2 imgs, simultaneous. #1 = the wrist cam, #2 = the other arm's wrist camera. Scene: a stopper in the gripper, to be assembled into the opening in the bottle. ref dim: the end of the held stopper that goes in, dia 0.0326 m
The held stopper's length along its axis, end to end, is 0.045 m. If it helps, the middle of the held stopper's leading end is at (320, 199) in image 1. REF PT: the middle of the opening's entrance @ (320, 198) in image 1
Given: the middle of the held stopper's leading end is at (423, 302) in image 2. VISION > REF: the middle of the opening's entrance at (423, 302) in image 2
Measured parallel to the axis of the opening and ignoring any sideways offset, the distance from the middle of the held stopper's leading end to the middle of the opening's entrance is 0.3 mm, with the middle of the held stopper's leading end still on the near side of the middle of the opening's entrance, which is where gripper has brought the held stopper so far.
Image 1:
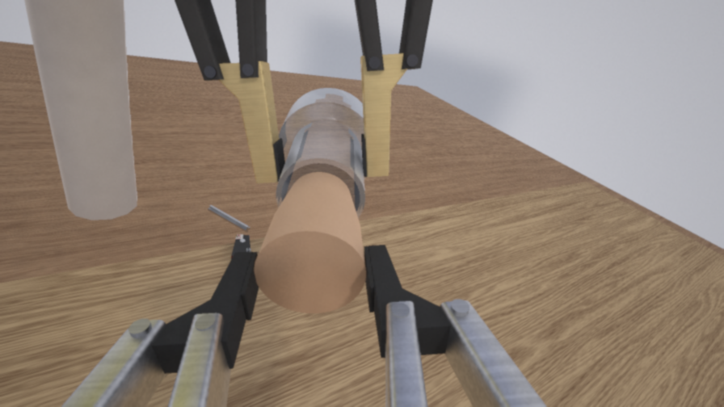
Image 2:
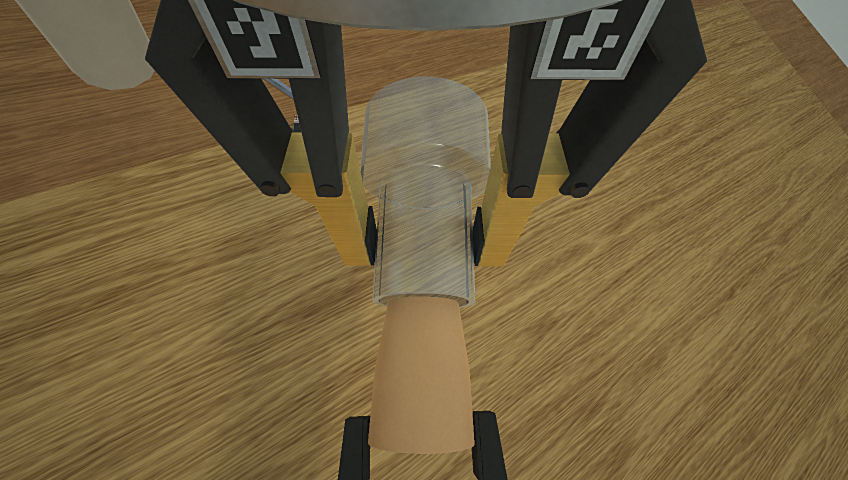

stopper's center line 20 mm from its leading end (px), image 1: (316, 227)
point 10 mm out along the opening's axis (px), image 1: (319, 211)
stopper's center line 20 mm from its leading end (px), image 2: (422, 360)
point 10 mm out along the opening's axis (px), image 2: (423, 330)
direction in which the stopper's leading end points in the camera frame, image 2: [0.01, -0.94, 0.33]
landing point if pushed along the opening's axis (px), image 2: (423, 302)
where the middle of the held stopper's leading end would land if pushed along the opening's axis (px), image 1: (320, 199)
